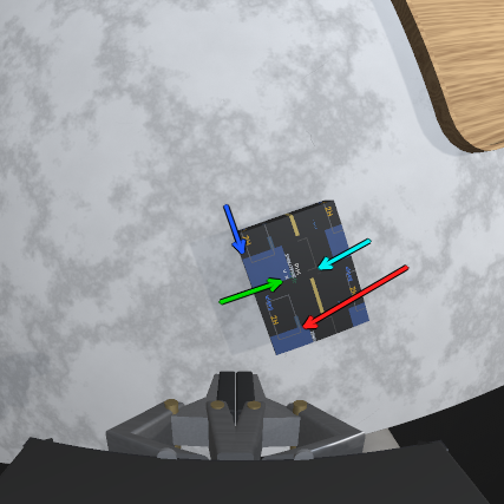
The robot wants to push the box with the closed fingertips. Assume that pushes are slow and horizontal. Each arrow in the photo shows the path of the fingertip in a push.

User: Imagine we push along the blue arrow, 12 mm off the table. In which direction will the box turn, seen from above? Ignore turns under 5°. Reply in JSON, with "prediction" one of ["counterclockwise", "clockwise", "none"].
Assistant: {"prediction": "counterclockwise"}
